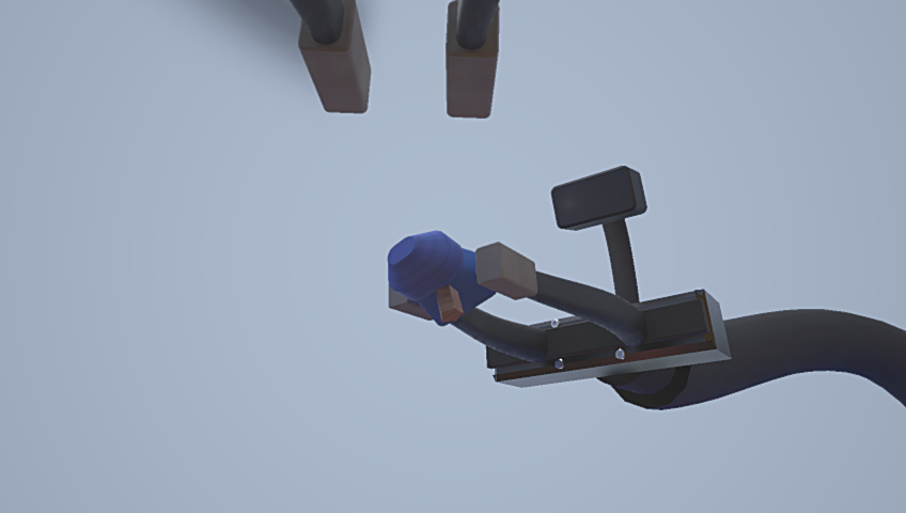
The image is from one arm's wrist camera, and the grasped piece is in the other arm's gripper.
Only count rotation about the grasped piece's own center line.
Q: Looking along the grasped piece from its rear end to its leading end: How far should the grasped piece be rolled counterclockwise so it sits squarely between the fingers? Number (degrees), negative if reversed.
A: +19
